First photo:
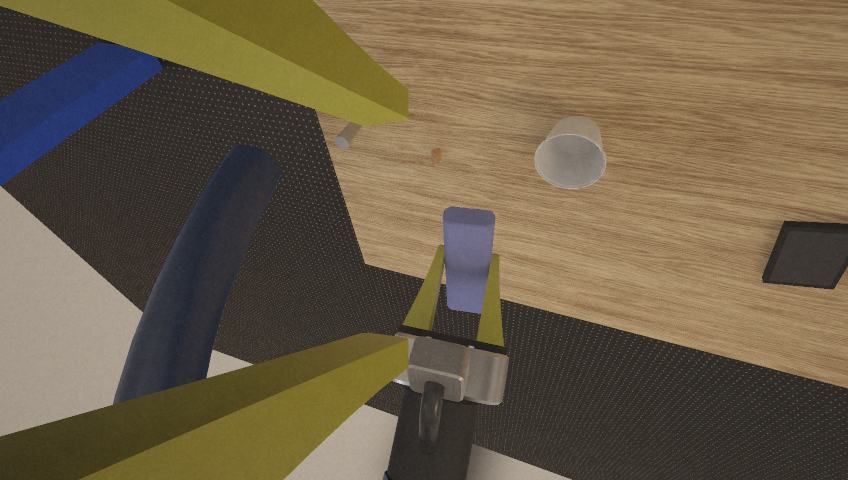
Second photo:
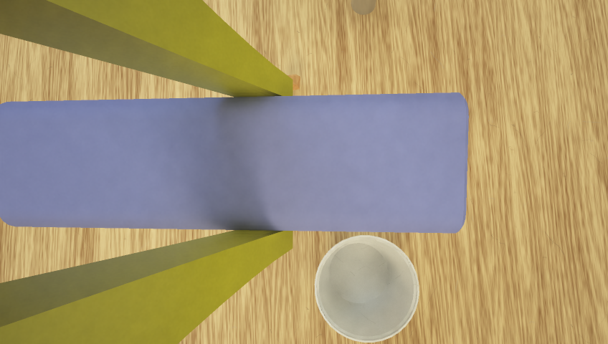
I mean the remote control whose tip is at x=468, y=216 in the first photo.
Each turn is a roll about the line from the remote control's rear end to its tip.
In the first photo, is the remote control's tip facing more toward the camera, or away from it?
Toward
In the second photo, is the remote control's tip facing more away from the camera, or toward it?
Away
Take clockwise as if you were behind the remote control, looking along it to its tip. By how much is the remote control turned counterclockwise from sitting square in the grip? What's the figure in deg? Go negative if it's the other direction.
-4
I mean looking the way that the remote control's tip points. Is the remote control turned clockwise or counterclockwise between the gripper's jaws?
Clockwise
